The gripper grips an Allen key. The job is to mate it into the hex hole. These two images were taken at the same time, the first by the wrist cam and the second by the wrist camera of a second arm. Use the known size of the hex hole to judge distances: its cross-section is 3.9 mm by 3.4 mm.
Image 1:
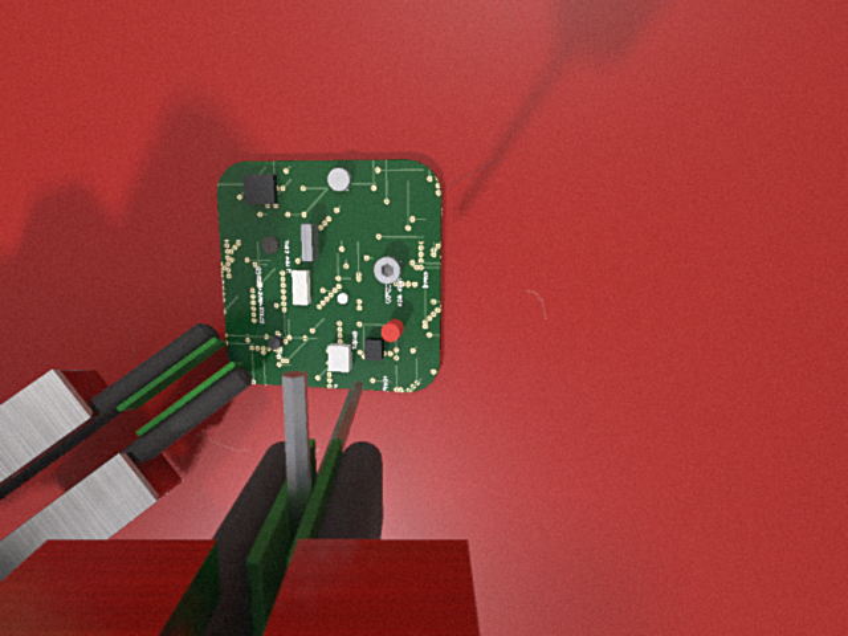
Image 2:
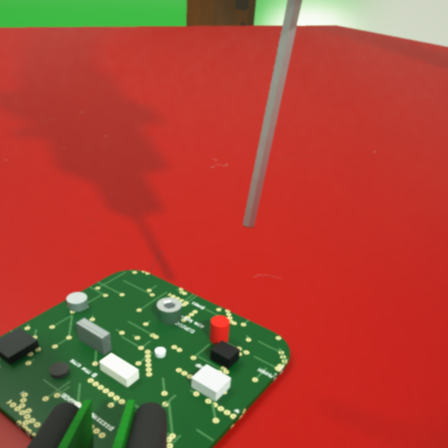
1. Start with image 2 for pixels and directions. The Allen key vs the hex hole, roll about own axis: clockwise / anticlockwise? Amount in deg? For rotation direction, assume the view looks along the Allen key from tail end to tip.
Can't tell exactly from this view: somewhere between 20° clockwise and 10° anticlockwise. I'd look again from closer, or from another side.
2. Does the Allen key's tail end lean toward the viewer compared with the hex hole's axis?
No
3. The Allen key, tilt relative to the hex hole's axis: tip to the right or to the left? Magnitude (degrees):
Left, 6°
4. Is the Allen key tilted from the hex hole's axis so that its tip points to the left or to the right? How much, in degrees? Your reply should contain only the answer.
Left, 6°
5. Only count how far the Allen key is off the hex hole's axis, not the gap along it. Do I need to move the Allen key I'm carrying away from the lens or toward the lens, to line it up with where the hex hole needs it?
I need to move it away from the lens.
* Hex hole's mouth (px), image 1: (386, 270)
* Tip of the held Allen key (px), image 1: (357, 385)
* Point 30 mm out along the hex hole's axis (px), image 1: (359, 283)
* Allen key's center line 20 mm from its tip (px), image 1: (347, 415)
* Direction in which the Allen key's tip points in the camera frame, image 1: [0.00, -0.20, 0.98]
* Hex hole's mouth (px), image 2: (169, 304)
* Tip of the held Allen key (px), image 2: (248, 225)
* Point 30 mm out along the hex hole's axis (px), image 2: (169, 215)
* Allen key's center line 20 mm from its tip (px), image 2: (266, 139)
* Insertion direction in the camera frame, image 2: [-0.03, 0.81, 0.59]
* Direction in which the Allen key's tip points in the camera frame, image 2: [-0.13, 0.87, 0.48]
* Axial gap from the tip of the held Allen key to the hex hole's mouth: 34.8 mm
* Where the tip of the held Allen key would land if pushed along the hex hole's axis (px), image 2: (235, 337)
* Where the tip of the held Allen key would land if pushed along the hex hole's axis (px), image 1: (388, 351)
